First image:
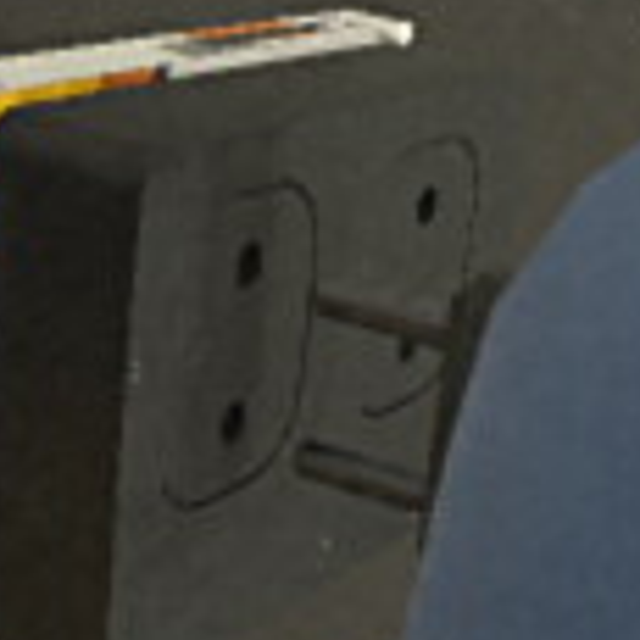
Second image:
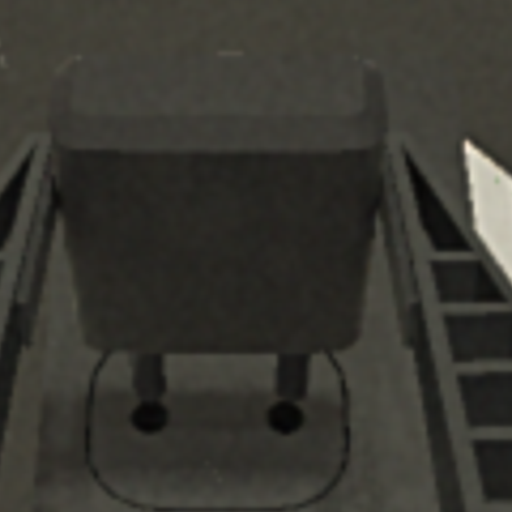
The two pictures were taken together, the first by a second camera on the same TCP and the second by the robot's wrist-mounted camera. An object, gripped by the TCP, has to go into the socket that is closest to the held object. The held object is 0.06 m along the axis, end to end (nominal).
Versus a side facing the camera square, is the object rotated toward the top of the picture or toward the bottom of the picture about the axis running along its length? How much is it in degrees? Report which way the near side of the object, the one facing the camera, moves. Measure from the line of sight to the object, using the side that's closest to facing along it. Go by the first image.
22° down

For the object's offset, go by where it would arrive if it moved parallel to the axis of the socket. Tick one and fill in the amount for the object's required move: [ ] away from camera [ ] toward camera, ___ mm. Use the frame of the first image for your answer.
Away from camera, 1.0 mm

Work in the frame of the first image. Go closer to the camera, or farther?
Farther.
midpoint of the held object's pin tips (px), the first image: [309, 376]
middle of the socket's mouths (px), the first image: [240, 345]
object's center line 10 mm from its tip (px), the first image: [390, 400]
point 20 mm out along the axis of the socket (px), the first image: [394, 395]
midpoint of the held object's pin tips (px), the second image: [220, 390]
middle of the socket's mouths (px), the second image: [217, 417]
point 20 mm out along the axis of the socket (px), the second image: [217, 344]
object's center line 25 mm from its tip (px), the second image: [219, 282]
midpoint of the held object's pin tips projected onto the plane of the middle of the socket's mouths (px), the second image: [220, 425]
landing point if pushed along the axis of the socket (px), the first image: [233, 352]
